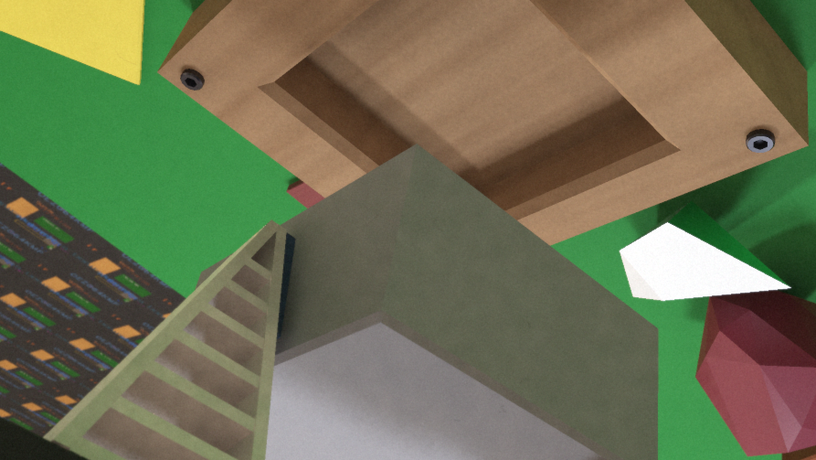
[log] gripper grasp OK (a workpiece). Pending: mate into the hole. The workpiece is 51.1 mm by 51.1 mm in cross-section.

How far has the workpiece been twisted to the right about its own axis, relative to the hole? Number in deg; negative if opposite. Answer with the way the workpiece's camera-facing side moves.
0.6

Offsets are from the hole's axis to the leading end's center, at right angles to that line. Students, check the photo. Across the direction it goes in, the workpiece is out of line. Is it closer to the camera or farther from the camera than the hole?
Closer

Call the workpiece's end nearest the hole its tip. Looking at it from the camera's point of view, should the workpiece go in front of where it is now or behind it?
behind

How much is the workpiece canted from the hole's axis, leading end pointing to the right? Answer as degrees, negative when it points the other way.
-4.7

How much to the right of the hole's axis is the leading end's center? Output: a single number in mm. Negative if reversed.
2.5

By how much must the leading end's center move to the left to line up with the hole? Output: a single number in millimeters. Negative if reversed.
2.5
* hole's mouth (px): (459, 117)
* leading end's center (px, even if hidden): (423, 294)
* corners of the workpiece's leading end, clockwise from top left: (209, 268), (418, 145), (650, 323), (426, 392)
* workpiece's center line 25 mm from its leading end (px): (396, 443)
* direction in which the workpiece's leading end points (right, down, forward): [0.16, -0.81, 0.56]
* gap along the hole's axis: 40.6 mm
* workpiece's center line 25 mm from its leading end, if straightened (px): (382, 440)
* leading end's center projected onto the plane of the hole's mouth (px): (474, 113)
